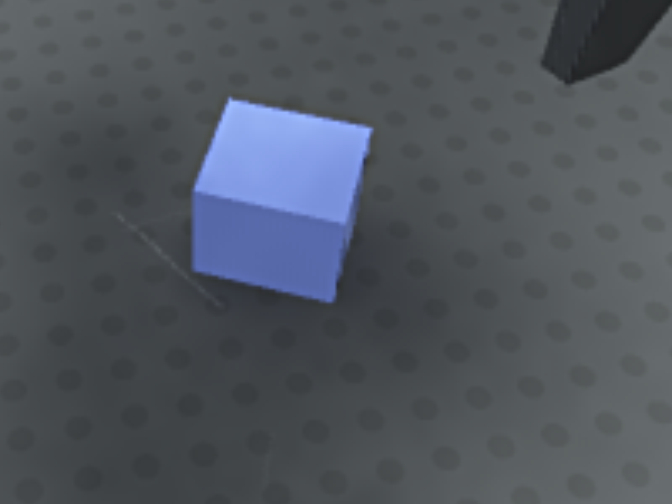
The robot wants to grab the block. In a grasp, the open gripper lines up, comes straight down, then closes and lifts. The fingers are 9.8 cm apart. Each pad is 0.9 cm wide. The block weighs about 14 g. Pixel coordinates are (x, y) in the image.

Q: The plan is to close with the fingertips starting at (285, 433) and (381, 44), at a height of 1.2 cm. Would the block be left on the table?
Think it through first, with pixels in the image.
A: Way in: clear.
The fingers overlap it by 1.1 cm from their tips.
Width at the pads: 2.4 cm
Once gripped, the pads press on it head-on.
Weight: about 14 g
Center of mass: (280, 200), 1.2 cm horizontally from the middle of where it's gripped
The pads can hold that.
Answer: No
